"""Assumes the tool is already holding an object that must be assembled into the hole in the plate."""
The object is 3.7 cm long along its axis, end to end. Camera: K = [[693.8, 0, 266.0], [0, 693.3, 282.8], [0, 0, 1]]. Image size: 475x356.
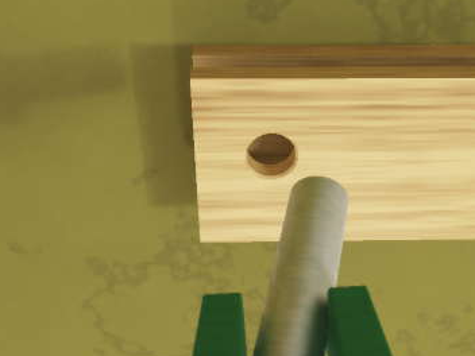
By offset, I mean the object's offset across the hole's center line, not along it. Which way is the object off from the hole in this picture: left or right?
right
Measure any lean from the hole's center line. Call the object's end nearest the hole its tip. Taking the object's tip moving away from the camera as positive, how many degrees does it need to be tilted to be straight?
7°
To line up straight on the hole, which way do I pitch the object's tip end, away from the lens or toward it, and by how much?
Away from the lens, 7°
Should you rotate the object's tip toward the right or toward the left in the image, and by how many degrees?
Toward the left, 13°
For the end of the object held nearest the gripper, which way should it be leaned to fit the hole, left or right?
right
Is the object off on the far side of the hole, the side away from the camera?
No
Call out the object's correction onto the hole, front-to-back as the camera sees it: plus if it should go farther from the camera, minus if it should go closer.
+9.7 mm
